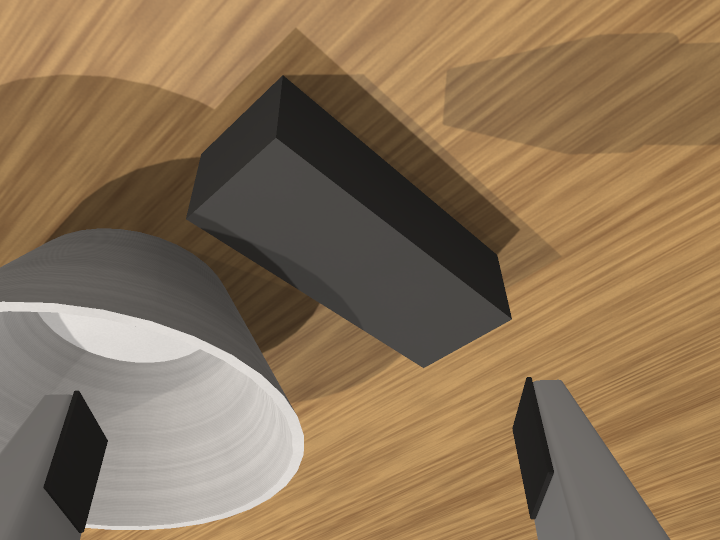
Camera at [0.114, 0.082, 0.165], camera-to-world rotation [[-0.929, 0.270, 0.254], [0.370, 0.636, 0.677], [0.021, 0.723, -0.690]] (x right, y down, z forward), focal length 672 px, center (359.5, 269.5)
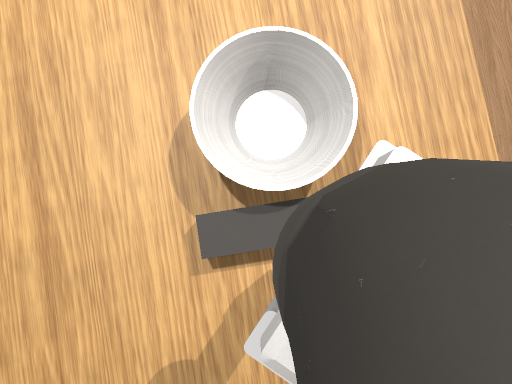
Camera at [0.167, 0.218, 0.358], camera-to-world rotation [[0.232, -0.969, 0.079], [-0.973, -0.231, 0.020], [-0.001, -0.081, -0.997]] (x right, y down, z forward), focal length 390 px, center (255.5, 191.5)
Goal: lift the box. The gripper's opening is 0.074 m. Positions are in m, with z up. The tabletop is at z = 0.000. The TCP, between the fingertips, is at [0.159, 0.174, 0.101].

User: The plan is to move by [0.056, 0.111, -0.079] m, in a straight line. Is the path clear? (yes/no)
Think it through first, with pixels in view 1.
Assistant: Path of the gripper's tip: [306, 410] to [302, 406]
Height above the table: 0.101 m to 0.022 m
After 0.137 m, a finger hits the bowl at [207, 421].
Answer: no
